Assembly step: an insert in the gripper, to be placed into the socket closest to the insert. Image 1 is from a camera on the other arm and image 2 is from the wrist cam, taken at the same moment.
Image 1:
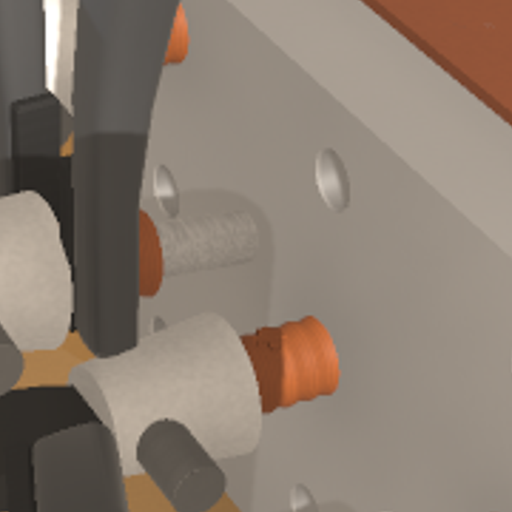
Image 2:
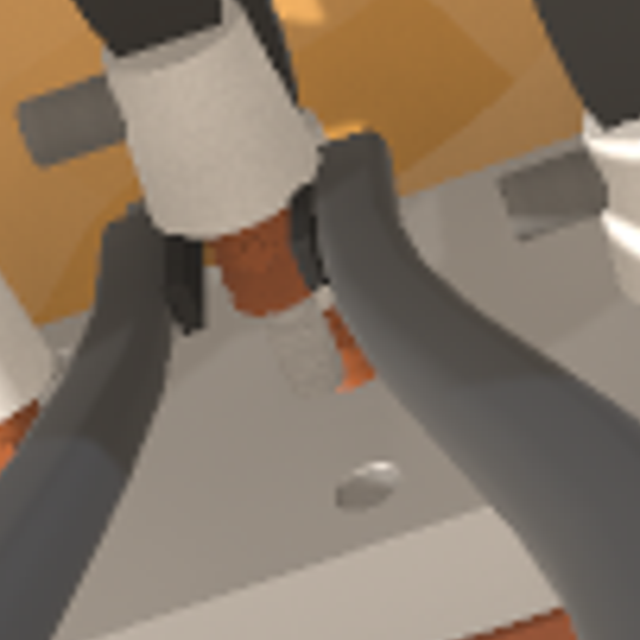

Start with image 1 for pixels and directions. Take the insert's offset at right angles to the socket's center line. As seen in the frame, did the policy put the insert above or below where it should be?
Below

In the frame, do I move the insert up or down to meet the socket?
up

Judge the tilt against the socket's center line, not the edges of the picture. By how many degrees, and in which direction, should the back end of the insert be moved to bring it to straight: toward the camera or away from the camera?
2°, away from the camera

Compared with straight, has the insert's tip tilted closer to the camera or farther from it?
Farther from the camera.

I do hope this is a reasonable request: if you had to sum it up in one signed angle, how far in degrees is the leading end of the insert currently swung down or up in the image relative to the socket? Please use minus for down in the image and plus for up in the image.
-5°

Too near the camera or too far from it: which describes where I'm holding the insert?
Too far from it.

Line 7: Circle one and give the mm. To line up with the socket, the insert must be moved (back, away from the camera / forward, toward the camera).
Forward, toward the camera, 1.6 mm
